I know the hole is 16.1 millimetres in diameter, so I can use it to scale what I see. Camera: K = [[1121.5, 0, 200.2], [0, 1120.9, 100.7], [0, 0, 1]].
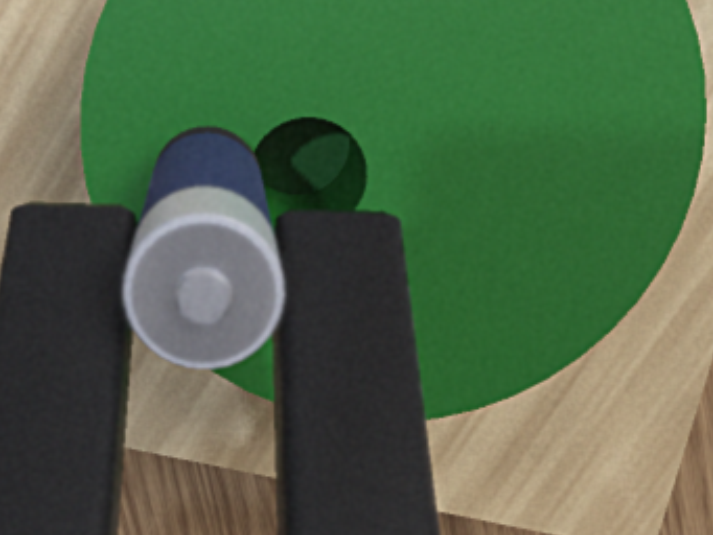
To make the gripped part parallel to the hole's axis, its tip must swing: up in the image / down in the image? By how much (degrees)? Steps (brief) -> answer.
Tip at [206, 178]
50 mm back along its center line: [203, 293]
If it were straight, that would be at [203, 312]
The difference has a component of 18.9 px up in the image
At about 10.77 px/mm, that's 18.9 / 10.77 = 1.8 mm
Its back end leans asin(1.8 / 50) = 2° that way, so its tip points down in the image
So: up, 2°
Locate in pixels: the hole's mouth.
[307, 175]
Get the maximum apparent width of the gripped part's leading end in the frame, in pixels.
107 px
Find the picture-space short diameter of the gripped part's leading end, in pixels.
105 px
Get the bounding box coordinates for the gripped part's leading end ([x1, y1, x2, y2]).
[153, 125, 260, 230]
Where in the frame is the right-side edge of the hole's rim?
[367, 175]
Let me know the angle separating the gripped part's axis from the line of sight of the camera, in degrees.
12°
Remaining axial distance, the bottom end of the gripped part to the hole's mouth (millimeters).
Hard to tell from nearly end-on: probably 0 to 14 mm. A look from the side would help.
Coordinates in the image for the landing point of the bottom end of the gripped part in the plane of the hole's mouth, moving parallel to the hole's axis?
[206, 174]
